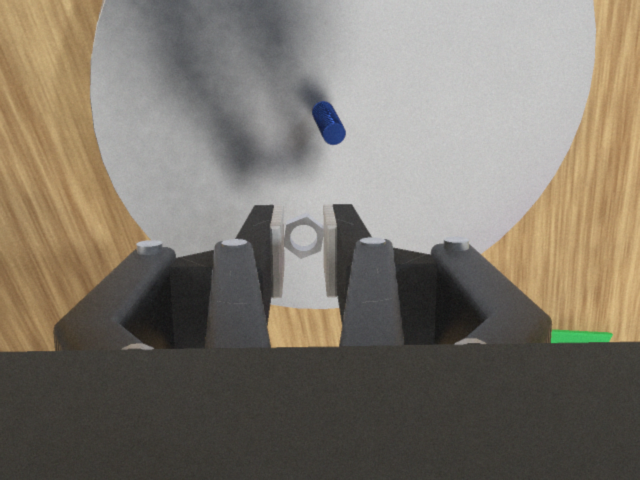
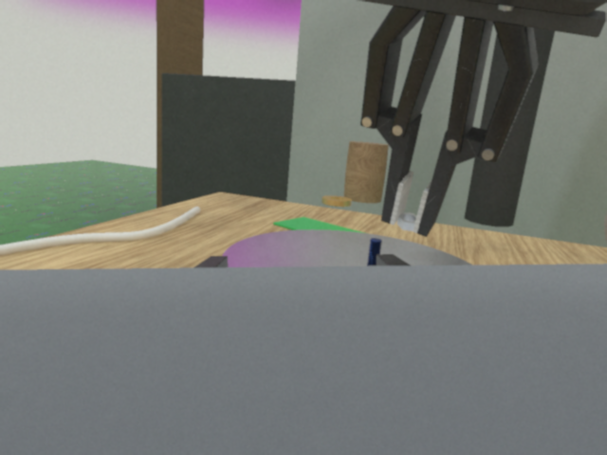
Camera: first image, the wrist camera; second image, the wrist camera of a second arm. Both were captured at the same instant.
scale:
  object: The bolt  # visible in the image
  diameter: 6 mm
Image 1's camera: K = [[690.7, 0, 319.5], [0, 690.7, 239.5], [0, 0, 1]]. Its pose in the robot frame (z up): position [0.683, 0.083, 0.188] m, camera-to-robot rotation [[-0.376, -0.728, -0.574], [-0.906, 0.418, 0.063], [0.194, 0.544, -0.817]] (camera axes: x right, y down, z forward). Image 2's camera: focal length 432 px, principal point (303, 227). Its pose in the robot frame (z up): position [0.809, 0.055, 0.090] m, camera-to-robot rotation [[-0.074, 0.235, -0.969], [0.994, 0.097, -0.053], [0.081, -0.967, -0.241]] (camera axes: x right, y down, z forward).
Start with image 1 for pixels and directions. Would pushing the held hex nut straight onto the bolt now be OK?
Not yet. Swing the held hex nut's back end 2° right and 21° away from the camera, pivoting on its leading end. Shift the held hex nut 16 mm right and 21 mm towards the camera. Then guide it straight on.

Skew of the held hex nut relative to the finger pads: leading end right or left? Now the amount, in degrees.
0°
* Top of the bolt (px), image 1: (334, 134)
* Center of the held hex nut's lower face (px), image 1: (303, 233)
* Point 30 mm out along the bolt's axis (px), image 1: (364, 194)
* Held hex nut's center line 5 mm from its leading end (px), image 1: (303, 237)
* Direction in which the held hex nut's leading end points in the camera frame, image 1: [-0.03, -0.25, 0.97]
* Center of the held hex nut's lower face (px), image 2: (407, 225)
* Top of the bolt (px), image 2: (376, 239)
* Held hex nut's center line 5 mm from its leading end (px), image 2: (409, 217)
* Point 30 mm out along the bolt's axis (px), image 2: (383, 178)
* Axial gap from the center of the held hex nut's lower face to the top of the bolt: 4 mm
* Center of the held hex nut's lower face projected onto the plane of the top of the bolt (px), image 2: (406, 233)
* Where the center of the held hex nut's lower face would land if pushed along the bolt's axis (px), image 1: (300, 224)
